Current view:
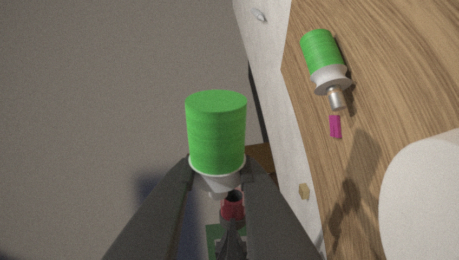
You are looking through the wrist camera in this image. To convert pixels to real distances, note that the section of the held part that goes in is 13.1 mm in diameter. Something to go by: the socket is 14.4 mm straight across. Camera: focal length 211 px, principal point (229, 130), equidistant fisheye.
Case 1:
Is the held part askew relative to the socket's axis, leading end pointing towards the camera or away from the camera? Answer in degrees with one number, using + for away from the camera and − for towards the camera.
1.9
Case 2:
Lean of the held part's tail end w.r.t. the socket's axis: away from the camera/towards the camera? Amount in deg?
1.9° towards
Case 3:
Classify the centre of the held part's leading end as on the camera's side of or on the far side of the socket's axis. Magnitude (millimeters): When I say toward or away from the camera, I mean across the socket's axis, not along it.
10 mm to the camera's side
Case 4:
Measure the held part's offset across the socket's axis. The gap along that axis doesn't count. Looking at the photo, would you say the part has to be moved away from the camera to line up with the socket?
Yes
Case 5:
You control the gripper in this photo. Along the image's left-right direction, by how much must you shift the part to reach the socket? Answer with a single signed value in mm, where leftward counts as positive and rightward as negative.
-11 mm
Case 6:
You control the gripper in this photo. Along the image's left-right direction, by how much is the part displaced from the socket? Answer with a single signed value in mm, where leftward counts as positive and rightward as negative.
+11 mm
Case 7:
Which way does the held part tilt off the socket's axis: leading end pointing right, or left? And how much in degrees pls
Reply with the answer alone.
0.5° left
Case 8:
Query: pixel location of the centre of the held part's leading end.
(218, 193)
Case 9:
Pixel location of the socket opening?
(233, 195)
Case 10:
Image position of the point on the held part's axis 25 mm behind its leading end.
(217, 166)
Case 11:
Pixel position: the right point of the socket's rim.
(242, 195)
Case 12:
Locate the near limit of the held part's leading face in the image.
(218, 200)
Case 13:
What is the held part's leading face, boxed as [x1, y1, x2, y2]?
[209, 187, 227, 200]
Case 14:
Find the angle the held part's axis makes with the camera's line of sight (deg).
43.4
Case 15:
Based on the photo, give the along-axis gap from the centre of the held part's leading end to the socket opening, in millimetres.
12
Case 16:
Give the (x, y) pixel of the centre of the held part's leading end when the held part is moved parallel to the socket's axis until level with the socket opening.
(218, 205)
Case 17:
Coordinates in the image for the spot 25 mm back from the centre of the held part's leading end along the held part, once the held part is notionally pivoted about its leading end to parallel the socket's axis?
(217, 165)
